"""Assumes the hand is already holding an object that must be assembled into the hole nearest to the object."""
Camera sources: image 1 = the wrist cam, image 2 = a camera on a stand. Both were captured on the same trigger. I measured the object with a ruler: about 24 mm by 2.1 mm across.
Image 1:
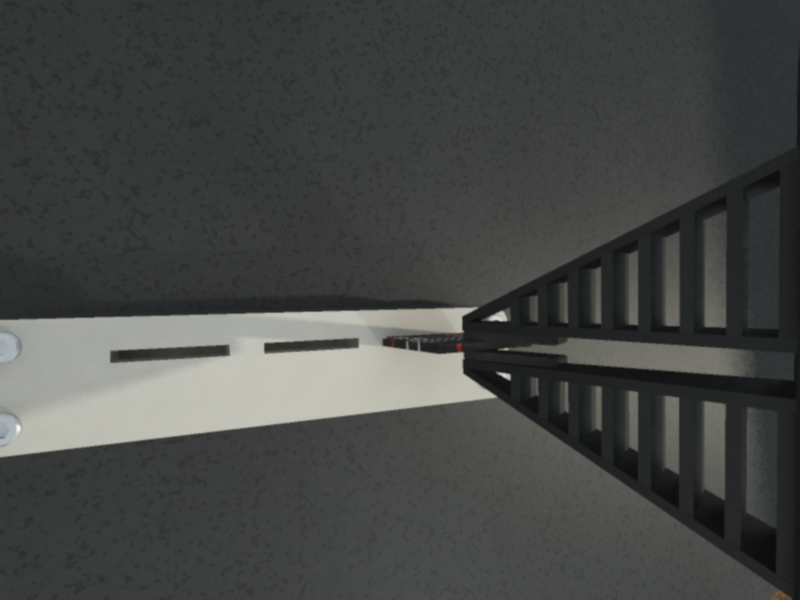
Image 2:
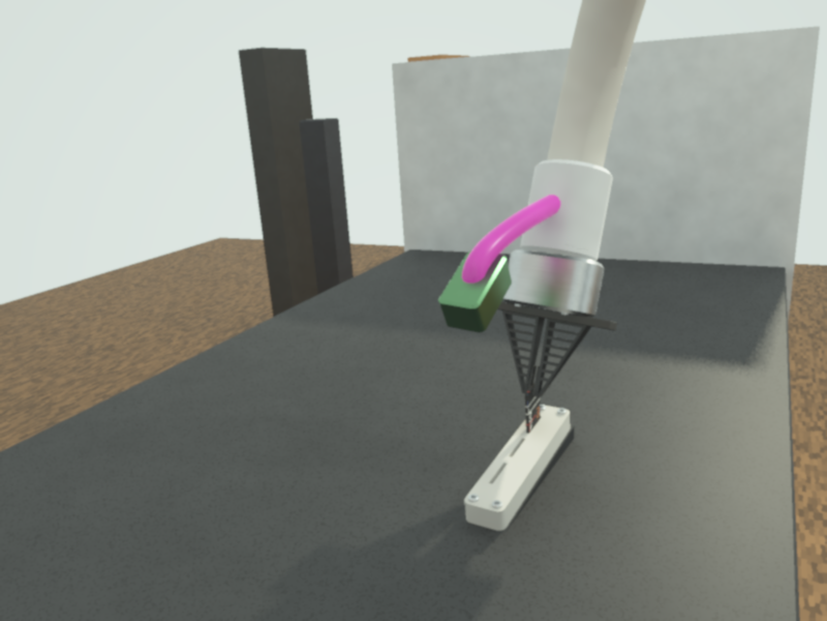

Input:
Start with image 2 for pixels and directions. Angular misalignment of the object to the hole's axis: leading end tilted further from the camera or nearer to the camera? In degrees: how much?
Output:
1° further

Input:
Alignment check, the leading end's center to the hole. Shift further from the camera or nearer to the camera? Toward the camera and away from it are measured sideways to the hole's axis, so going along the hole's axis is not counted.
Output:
Further

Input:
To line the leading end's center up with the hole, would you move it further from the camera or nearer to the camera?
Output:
Further
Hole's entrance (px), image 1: [426, 339]
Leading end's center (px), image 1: [421, 339]
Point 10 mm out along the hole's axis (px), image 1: [444, 340]
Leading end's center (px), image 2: [533, 425]
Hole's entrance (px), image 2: [534, 424]
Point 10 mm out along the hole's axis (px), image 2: [533, 412]
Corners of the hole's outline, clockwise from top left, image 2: [538, 415], [542, 416], [529, 433], [526, 432]
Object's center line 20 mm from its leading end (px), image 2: [532, 401]
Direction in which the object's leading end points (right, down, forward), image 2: [0.09, 0.92, 0.38]
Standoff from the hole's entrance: 0.3 mm
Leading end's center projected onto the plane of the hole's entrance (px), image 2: [533, 425]
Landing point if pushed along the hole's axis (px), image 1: [421, 339]

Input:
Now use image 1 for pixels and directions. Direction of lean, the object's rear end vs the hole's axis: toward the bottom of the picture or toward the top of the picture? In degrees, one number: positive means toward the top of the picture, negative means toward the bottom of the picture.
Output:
-1
